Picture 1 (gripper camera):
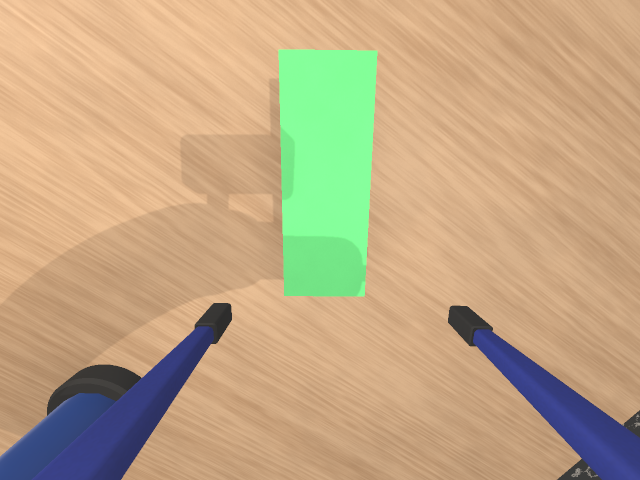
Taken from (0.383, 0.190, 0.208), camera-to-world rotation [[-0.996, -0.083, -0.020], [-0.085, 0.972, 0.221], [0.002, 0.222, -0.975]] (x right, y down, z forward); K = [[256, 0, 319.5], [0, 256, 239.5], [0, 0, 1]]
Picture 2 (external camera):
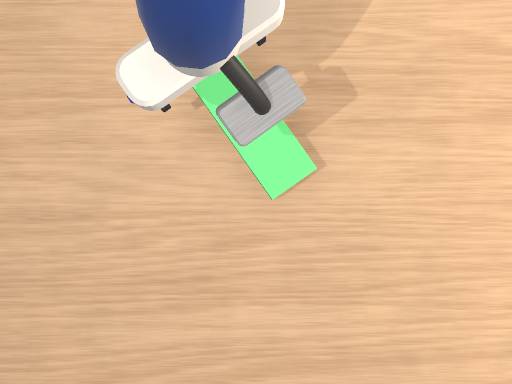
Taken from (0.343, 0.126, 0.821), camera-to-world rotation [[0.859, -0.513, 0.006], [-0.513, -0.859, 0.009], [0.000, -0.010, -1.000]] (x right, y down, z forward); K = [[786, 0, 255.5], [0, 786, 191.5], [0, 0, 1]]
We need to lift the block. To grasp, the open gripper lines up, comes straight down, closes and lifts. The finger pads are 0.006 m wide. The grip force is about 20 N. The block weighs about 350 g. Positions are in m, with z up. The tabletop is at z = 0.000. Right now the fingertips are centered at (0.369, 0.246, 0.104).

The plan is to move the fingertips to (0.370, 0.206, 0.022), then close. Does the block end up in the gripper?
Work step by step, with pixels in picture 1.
Open fingertips: (268, 205) and (402, 207)
Their height above the table: 0.022 m
Way in: clear.
The fingers overlap it by 0.029 m from their tips.
Width at the pads: 0.053 m
Once gripped, the pads press on it head-on.
Weight: about 350 g
Center of mass: (325, 185), 0.015 m horizontally from the middle of where it's gripped
The pads can hold that.
Answer: Yes.

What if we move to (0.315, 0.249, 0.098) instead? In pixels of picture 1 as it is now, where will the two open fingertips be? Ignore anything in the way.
(348, 320) and (550, 322)

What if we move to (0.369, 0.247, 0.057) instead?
(256, 276) and (411, 277)
